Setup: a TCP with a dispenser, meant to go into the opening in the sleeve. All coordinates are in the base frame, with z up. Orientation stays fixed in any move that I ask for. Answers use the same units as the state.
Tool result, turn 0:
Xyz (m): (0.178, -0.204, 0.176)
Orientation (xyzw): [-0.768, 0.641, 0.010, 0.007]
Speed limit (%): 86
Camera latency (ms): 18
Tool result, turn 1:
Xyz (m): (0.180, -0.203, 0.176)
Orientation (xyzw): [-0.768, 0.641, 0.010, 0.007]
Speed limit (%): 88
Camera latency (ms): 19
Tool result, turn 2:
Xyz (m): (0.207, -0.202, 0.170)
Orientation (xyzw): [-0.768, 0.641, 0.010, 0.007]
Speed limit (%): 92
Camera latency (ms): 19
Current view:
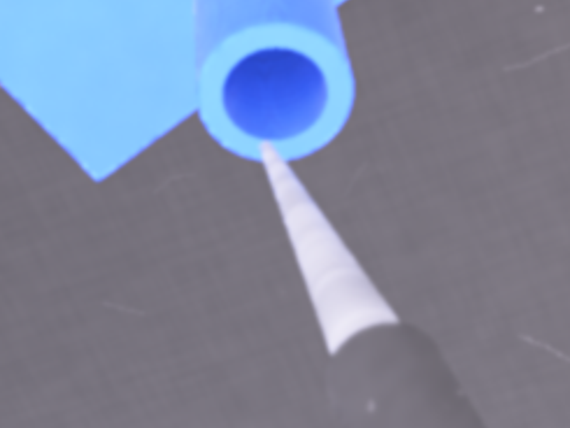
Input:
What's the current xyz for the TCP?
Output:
(0.207, -0.202, 0.170)
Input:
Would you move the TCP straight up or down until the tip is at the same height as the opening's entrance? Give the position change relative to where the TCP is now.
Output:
(0.000, 0.000, -0.012)
